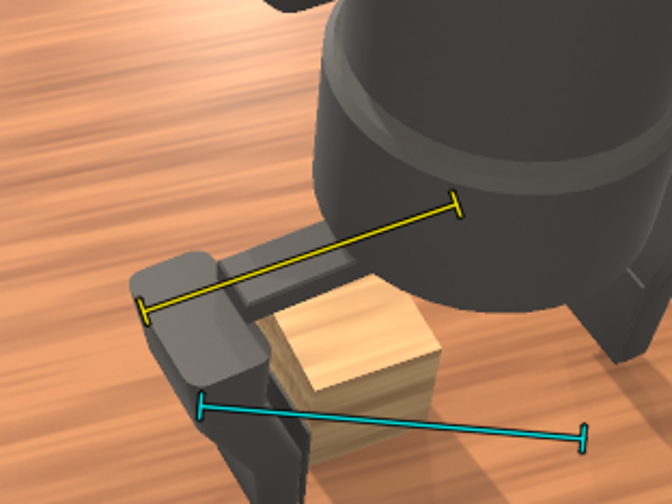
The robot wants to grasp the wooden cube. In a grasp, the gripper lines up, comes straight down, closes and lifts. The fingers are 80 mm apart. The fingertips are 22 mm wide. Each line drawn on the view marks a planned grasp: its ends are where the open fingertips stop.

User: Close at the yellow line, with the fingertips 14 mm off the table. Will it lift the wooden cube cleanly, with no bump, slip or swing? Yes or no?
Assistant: No
